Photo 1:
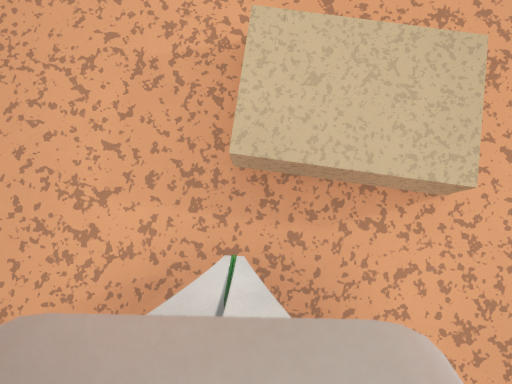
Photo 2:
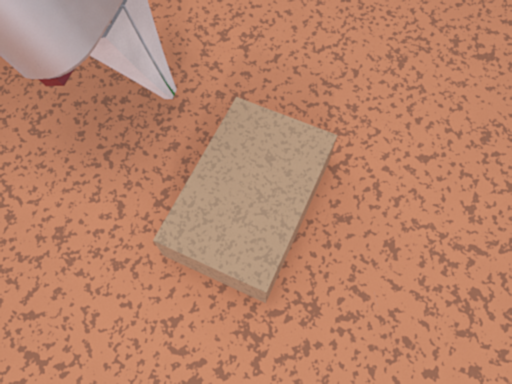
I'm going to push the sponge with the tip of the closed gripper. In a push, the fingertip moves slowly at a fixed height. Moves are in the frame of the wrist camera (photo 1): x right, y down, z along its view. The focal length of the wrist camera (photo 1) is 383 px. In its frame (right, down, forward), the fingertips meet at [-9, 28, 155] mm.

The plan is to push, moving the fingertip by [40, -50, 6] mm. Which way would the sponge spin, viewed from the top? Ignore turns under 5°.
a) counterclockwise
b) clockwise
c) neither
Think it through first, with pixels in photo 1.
The push goes from [234, 260] to [329, 139].
In photo 1, it goes mostly up.
The center of mass is at [352, 104].
The push's line passes through the center of mass.
Pushing up, through the center of mass, slides it with almost no turn.
Answer: c

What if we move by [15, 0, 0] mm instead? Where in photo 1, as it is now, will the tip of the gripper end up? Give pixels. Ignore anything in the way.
[271, 260]

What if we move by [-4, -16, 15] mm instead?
[227, 218]

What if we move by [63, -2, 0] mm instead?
[389, 255]
